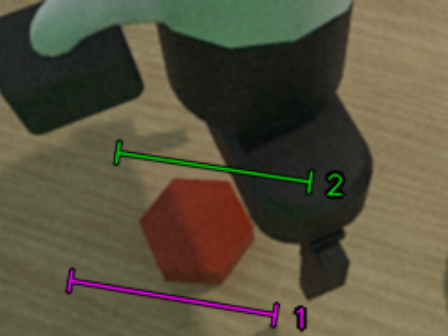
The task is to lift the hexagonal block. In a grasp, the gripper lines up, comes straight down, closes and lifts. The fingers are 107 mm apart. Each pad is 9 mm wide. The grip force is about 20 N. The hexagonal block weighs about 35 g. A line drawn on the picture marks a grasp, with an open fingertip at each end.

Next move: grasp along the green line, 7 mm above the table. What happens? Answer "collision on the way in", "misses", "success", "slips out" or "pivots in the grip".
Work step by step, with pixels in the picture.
Open fingertips: [117, 152] and [310, 182]
Way in: clear.
Between the pads: nothing. They close 8 mm to the side of it.
Answer: misses
